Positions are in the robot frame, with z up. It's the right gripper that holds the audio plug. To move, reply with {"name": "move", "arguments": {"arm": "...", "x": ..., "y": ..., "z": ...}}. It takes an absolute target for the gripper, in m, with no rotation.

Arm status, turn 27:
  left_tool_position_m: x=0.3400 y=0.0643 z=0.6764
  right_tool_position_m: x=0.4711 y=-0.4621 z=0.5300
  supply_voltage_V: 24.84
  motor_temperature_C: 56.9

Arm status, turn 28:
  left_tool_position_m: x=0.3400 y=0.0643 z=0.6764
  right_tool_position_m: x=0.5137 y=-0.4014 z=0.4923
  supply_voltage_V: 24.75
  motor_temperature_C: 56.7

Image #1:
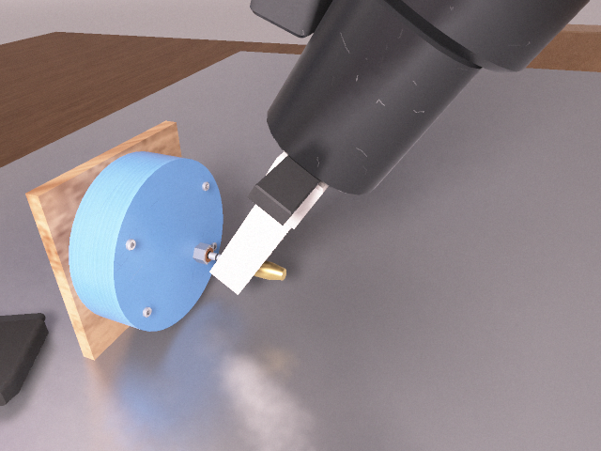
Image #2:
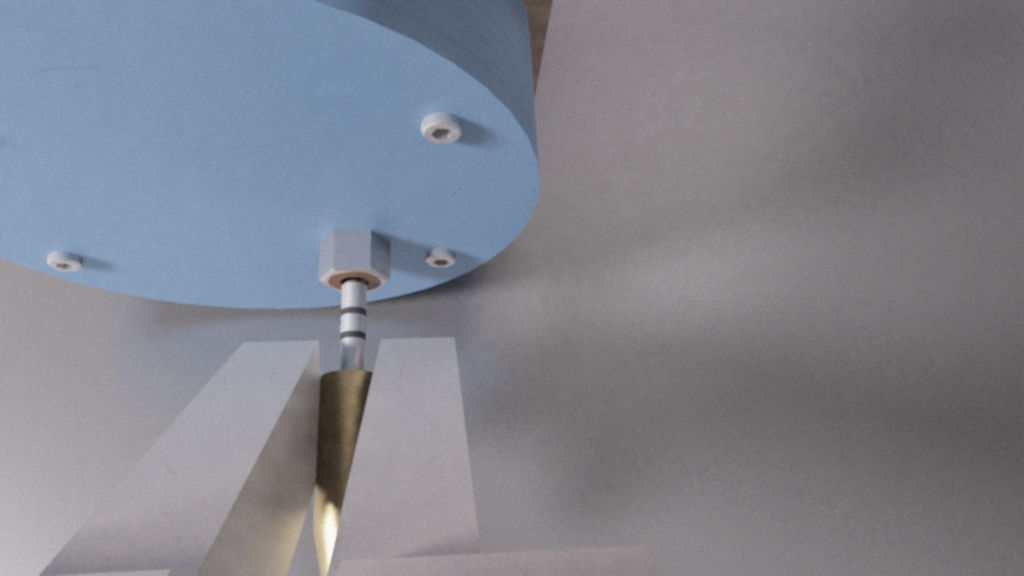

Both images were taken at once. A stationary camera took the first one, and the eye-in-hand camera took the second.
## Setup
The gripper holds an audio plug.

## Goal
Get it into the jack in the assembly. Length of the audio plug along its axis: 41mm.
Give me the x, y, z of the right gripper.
x=0.5137 y=-0.4014 z=0.4923

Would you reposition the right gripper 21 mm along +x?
{"name": "move", "arguments": {"arm": "right", "x": 0.5347, "y": -0.4014, "z": 0.4923}}
